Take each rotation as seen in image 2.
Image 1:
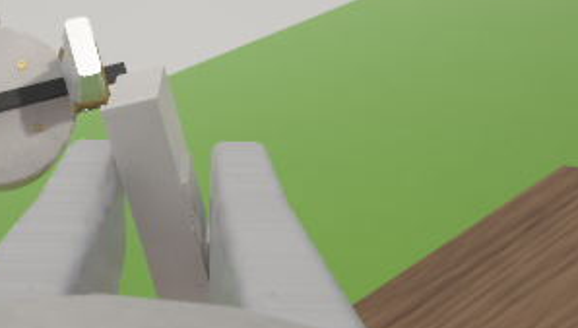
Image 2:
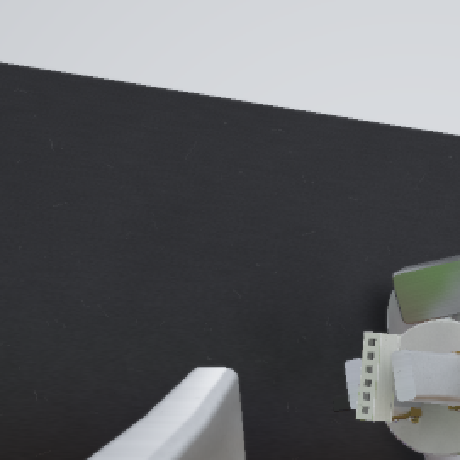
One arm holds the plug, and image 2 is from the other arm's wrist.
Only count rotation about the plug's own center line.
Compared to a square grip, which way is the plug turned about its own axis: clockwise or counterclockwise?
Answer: Clockwise
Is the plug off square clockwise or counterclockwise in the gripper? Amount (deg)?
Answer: 15 degrees clockwise
